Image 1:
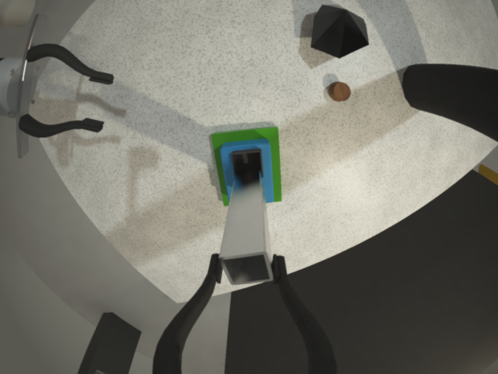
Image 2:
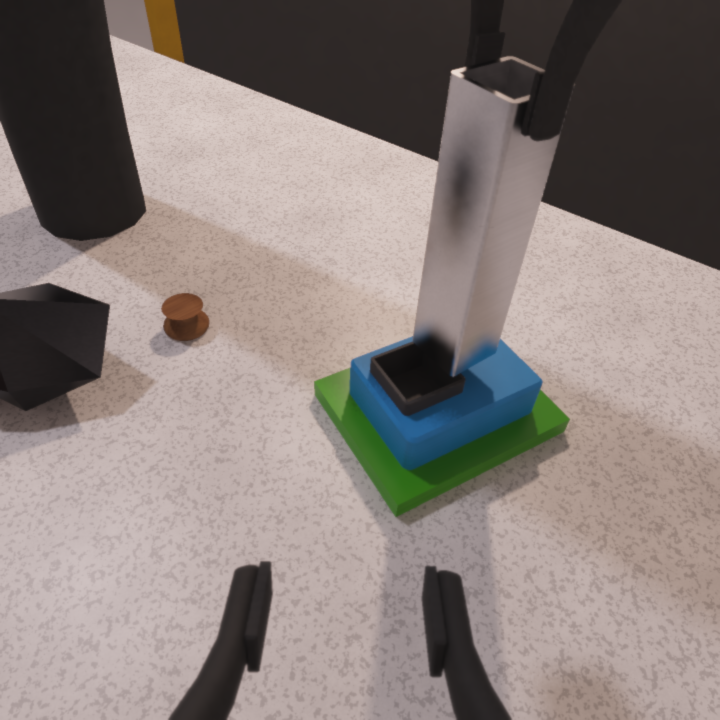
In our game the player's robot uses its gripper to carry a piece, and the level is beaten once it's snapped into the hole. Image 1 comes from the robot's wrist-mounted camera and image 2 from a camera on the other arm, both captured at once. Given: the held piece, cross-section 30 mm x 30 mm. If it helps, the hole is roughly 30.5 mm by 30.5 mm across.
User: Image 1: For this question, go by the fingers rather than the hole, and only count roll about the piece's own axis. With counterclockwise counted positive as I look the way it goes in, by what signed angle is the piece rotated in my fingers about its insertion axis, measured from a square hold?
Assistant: 14°

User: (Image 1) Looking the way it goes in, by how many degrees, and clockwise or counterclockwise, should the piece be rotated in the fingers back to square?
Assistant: It should be rotated 14° clockwise back to square.

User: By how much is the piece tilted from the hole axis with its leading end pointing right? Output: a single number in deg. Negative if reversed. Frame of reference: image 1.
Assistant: 0

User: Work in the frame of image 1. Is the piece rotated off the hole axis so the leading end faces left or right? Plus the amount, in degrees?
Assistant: 0 degrees

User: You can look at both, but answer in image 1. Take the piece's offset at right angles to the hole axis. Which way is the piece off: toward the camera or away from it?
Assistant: Away from the camera, 20 mm.

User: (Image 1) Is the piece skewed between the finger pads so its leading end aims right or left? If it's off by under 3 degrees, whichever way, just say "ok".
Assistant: ok

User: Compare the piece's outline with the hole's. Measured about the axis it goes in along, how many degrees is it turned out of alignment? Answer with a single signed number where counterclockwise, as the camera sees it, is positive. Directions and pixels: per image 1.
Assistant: +6 degrees

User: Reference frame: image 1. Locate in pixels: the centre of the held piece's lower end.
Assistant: (249, 184)

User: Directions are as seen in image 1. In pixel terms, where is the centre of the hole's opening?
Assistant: (247, 165)

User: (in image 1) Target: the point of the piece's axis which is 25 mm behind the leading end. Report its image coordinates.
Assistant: (249, 194)

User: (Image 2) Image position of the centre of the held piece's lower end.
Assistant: (454, 345)

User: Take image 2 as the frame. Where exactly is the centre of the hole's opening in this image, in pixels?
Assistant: (417, 368)

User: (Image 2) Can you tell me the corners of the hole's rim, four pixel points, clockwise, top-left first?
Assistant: (373, 358), (426, 338), (462, 378), (408, 401)

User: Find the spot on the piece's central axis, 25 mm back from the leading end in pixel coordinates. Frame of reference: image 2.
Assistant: (462, 306)

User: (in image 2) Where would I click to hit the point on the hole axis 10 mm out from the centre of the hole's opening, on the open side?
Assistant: (420, 353)

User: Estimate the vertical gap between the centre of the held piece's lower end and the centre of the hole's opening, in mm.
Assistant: 6

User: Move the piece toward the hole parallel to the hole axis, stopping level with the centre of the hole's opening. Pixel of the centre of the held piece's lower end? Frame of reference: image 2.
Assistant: (452, 353)

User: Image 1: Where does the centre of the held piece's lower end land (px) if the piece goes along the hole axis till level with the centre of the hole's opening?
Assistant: (250, 182)
